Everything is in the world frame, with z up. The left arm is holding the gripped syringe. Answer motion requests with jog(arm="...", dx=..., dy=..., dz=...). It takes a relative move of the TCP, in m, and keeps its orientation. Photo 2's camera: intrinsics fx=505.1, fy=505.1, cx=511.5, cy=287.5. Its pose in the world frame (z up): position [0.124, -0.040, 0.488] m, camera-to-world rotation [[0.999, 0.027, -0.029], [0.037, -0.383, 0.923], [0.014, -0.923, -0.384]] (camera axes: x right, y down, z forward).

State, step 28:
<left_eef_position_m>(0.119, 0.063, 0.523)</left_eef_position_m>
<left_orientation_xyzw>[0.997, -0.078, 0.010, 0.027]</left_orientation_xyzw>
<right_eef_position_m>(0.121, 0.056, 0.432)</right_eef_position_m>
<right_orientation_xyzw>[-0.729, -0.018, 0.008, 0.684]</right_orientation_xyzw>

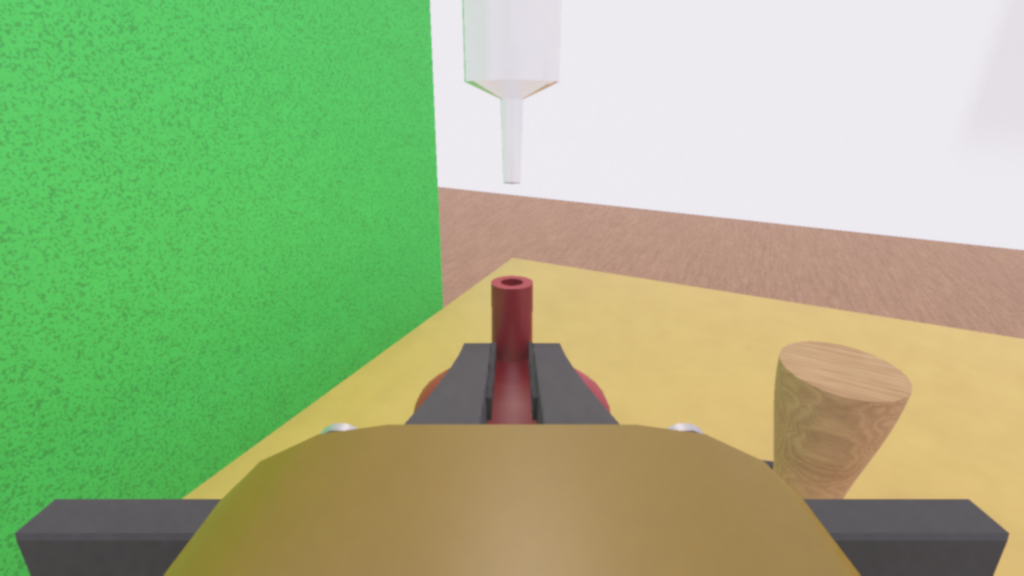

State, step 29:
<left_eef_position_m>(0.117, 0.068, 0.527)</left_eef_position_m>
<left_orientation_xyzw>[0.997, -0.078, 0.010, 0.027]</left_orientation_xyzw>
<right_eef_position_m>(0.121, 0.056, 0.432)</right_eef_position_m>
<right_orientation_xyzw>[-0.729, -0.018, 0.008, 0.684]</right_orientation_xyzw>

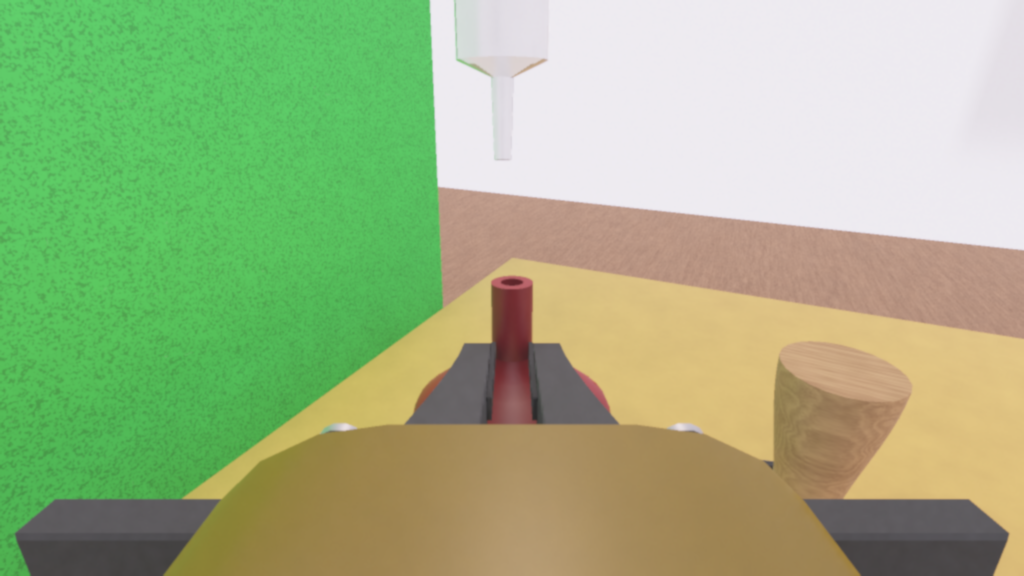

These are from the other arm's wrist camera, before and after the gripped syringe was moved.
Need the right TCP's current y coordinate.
0.056

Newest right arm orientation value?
[-0.729, -0.018, 0.008, 0.684]
